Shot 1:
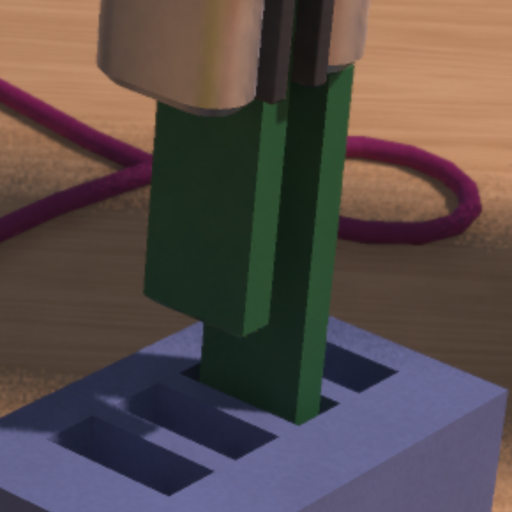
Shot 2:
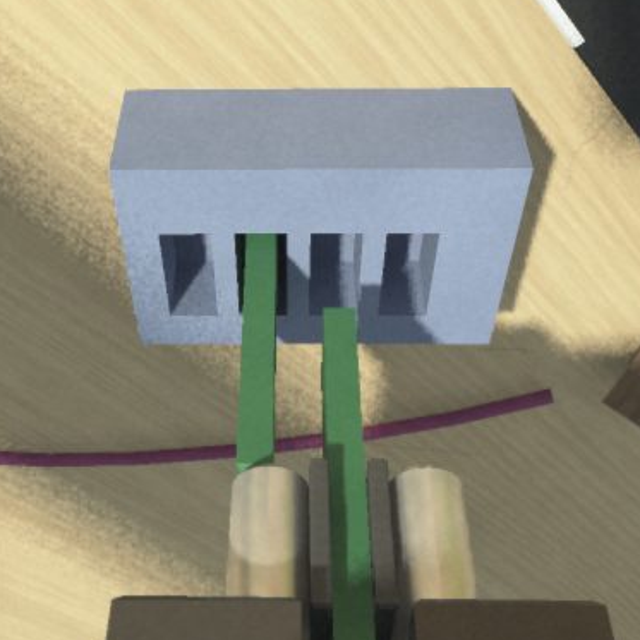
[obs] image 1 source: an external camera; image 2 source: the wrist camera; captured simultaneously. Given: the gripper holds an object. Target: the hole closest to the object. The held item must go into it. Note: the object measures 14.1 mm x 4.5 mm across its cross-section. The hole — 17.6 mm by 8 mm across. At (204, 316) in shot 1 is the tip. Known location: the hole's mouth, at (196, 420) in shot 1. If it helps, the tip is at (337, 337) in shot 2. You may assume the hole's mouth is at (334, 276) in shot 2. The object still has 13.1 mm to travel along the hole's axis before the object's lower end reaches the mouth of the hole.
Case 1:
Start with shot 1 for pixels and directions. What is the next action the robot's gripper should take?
It's lined up and straight, so slide it straight in.
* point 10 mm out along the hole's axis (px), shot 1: (202, 341)
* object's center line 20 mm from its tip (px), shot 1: (218, 148)
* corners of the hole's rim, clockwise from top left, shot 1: (113, 405), (158, 382), (279, 436), (235, 460)
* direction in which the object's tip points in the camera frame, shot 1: [-0.09, 0.87, 0.48]
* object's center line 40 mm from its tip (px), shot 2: (347, 577)
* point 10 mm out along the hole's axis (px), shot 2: (336, 321)
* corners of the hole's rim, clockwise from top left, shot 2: (310, 233), (363, 233), (356, 315), (308, 315)
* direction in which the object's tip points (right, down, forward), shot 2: [0.01, -0.78, 0.63]
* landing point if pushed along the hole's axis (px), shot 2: (334, 276)
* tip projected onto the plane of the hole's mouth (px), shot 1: (196, 420)
